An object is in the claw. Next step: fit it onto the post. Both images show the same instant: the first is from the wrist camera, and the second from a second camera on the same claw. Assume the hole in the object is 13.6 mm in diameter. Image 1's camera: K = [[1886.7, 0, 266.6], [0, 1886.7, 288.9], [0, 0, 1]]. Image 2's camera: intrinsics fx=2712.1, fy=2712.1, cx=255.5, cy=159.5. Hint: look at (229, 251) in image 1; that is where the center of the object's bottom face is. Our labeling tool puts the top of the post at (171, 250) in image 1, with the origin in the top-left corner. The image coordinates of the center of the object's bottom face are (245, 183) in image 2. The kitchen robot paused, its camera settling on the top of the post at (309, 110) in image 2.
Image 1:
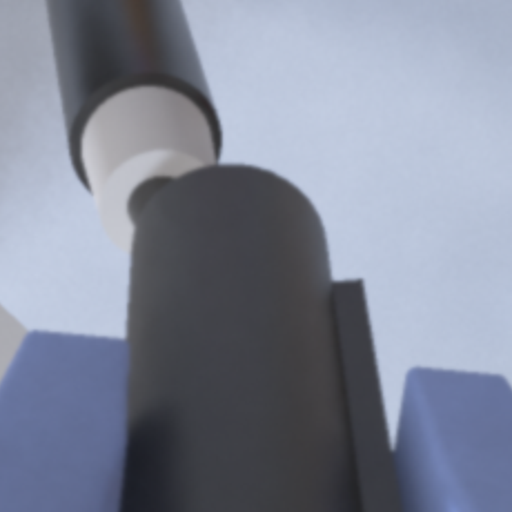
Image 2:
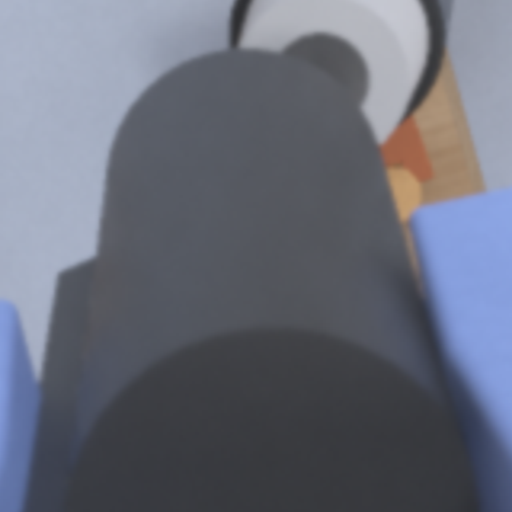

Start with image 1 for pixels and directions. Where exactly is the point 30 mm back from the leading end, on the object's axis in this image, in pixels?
(236, 442)

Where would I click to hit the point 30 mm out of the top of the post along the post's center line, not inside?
(217, 443)

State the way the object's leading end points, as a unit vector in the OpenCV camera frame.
[-0.03, -0.47, 0.88]

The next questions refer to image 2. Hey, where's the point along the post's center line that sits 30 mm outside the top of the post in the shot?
(260, 248)

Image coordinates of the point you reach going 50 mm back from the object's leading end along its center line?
(268, 478)

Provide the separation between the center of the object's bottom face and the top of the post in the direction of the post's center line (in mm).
4.7 mm

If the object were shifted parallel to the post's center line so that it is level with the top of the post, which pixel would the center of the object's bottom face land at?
(253, 164)

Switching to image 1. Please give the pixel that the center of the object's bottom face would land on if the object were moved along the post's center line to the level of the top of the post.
(222, 225)

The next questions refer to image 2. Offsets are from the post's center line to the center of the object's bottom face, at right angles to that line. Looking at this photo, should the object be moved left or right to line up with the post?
It should be moved right.

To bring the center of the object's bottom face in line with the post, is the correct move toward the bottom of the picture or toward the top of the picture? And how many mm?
Up, 3.5 mm

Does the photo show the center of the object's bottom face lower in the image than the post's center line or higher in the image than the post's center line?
Lower

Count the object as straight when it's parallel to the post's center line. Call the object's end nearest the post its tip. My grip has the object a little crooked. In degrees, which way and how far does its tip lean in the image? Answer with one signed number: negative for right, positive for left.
7.3°

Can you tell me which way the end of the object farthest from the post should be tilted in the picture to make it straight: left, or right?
Left

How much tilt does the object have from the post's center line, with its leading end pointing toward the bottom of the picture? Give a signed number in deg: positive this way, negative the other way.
0.6

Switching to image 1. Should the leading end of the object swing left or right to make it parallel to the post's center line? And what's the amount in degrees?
Left, 6.5 degrees

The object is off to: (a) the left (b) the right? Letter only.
b
